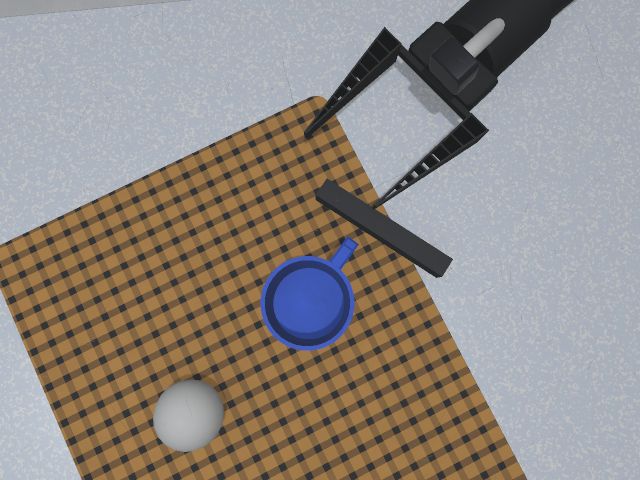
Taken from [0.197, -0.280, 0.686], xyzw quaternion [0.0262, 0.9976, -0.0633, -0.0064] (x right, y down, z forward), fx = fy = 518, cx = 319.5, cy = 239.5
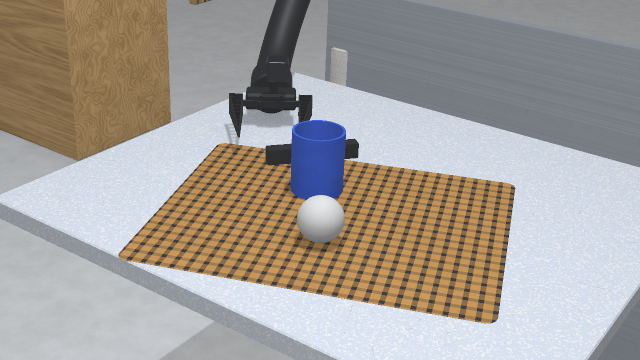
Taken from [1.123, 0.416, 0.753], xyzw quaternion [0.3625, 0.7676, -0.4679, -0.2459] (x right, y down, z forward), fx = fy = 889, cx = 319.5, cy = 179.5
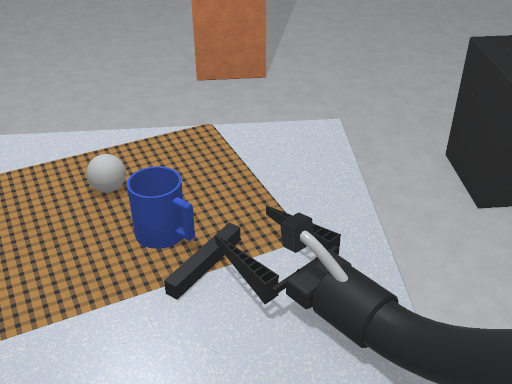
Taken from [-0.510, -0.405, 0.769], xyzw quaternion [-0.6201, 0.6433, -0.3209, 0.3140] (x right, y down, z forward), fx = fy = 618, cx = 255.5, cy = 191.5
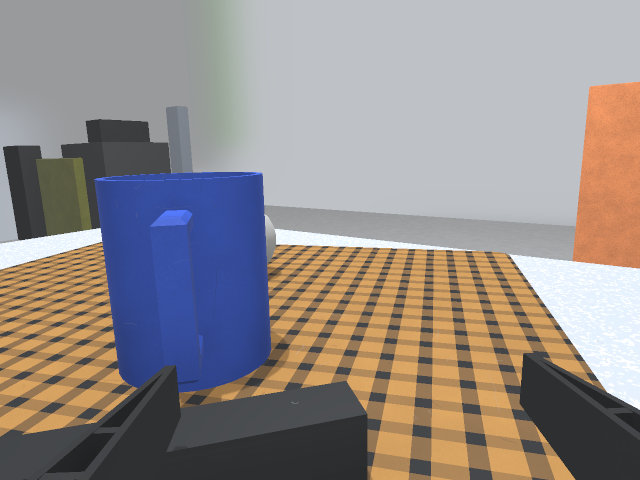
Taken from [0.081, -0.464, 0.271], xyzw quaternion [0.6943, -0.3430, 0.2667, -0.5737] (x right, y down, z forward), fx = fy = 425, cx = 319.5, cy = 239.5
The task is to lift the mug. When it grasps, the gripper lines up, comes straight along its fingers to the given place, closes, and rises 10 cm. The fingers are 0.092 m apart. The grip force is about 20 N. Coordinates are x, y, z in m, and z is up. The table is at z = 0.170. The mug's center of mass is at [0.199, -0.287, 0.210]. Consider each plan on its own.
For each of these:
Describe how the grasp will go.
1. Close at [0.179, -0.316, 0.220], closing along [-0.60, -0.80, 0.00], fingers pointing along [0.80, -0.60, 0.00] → A finger hits the mug on the way in.
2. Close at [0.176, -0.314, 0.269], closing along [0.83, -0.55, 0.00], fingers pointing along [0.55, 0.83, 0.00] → The fingers miss it, and close on air.
